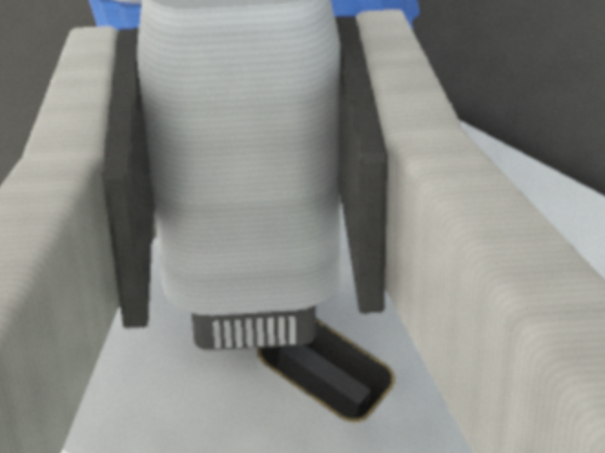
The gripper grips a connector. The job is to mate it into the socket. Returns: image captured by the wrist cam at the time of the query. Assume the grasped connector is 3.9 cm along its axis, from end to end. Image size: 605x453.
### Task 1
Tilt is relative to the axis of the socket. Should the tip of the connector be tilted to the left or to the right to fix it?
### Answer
The tip should be tilted to the left.
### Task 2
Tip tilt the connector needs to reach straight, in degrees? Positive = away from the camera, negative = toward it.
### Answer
+4°
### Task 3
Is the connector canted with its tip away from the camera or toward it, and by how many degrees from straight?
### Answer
Tip toward the camera, 4°
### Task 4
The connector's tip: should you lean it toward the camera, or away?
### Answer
away
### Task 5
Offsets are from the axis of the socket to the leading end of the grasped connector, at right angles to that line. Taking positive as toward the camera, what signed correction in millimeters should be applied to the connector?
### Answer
+1.3 mm
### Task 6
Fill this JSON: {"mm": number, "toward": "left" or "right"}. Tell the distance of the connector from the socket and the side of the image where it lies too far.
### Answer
{"mm": 7.3, "toward": "left"}
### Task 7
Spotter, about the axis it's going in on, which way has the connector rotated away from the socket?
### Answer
Counterclockwise
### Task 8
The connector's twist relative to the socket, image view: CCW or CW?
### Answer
CCW
